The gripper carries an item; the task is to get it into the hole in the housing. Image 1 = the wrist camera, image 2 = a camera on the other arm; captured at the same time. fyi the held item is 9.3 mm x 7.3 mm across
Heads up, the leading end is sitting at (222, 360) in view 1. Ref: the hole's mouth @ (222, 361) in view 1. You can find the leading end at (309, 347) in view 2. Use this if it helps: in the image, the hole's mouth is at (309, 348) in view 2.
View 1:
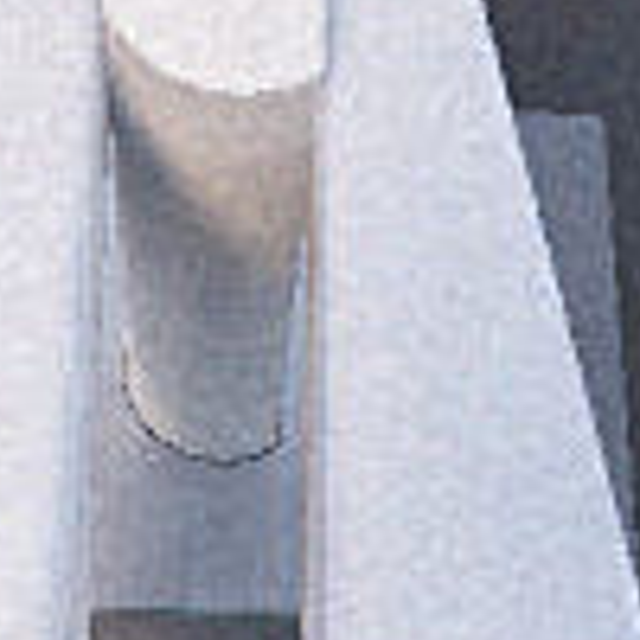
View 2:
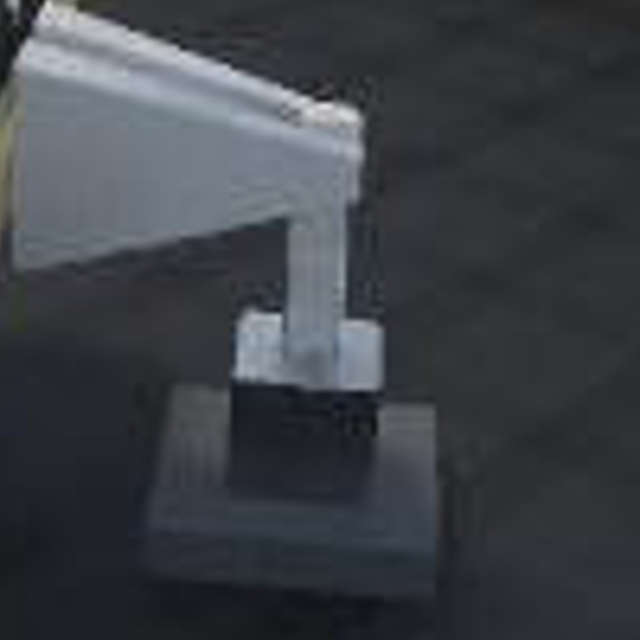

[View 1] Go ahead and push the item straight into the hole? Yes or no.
Yes. It's lined up and straight, so guide it straight in.
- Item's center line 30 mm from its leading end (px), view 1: (235, 90)
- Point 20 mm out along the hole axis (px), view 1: (231, 198)
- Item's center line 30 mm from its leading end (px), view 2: (324, 174)
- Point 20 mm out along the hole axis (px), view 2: (319, 234)
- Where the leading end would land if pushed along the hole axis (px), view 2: (308, 348)
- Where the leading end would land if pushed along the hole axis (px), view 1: (222, 361)
